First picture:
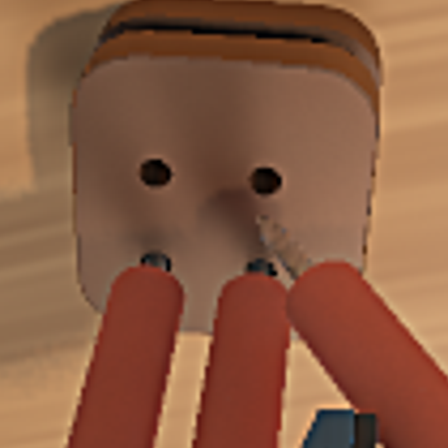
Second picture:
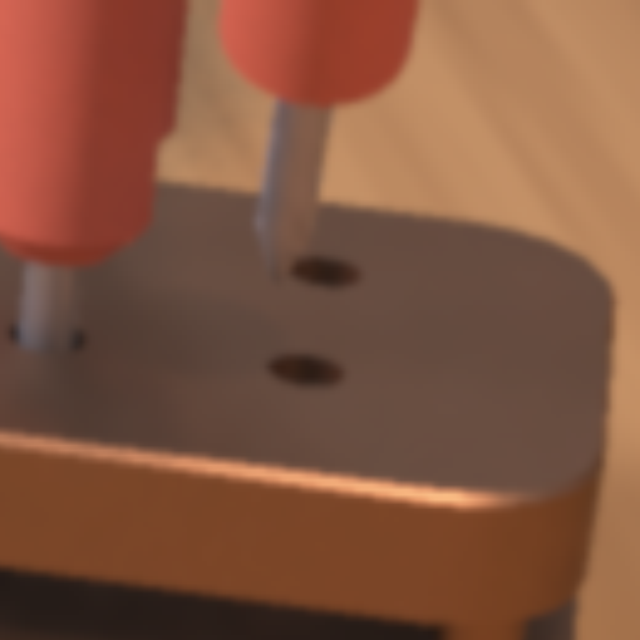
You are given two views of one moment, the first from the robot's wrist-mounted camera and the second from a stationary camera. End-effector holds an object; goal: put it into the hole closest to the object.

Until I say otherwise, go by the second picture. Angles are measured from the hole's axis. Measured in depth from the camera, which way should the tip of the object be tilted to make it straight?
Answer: Toward the camera

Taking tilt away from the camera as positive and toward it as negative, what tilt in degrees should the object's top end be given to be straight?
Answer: +28°
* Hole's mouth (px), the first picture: [265, 181]
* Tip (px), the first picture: [259, 216]
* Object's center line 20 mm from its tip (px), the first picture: [326, 299]
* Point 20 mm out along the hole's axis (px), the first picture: [250, 270]
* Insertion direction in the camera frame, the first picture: [-0.01, -0.70, 0.71]
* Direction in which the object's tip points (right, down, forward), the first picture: [-0.47, -0.63, 0.62]
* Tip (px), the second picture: [275, 281]
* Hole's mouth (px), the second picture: [306, 370]
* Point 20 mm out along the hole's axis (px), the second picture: [351, 16]
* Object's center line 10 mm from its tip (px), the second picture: [295, 157]
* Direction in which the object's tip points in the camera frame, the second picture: [-0.07, 0.47, 0.88]
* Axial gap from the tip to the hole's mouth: 4.8 mm
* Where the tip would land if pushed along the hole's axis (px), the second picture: [265, 363]
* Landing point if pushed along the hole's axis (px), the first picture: [262, 196]
